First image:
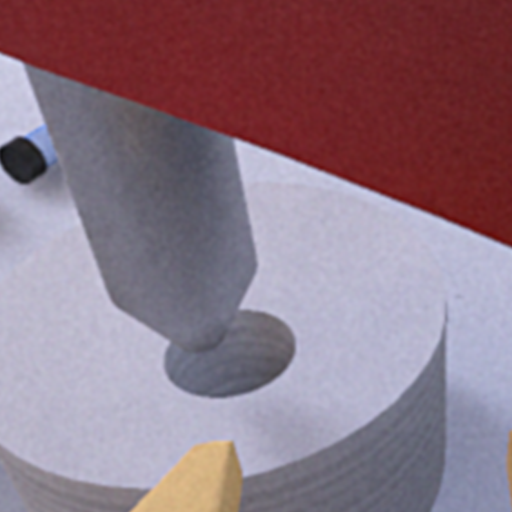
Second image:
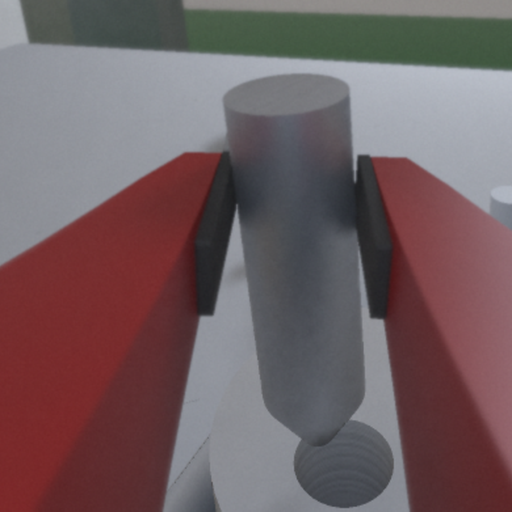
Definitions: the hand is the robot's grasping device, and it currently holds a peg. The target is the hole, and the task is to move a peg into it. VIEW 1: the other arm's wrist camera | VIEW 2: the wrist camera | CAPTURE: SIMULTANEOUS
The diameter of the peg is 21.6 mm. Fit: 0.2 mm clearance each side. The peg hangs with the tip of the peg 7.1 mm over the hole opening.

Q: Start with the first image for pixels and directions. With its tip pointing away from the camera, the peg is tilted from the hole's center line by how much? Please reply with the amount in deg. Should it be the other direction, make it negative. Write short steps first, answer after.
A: If it were straight, the peg would be seen about 51° from end-on
It's seen about 50° from end-on
Its top leans 51 - 50 = 1° nearer to the camera, so its tip points further from the camera
=> 1

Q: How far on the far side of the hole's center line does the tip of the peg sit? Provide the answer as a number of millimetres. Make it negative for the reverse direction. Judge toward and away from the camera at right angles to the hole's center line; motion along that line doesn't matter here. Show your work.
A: The first image: tip at (201, 337), hole at (230, 351)
The second image: tip at (318, 432), hole at (343, 460)
Let g be the gap along the axis, d the offset away from the first image's camera, and s the offset to the right in the first image
s ≈ -3.9 mm
In the first image it looks 3.0 mm out along the axis: 0.76 g + 0.65 d + 0.01 s = 3.0
In the second image it looks -5.2 mm across the axis (right is positive): 0.8 d + 0.59 s = -5.2
Solving: g = 7.1 mm, d = -3.6 mm
=> -3.6

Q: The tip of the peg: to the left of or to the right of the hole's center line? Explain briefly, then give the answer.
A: Tip at (201, 337), hole at (230, 351)
Gap along the axis ≈ 7.1 mm
Pushed straight in, it lands at (210, 371)
Its miss has a component of 24.4 px to the left
Scale that way ≈ 6.28 px/mm
Offset = 24.4 / 6.28 = 3.9 mm
=> left
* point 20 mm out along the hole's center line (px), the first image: (207, 251)
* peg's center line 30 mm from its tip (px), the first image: (153, 167)
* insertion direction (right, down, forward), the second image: [0.04, 0.93, 0.36]
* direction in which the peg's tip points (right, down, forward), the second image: [0.07, 0.93, 0.36]
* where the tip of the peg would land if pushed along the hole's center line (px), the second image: (319, 456)
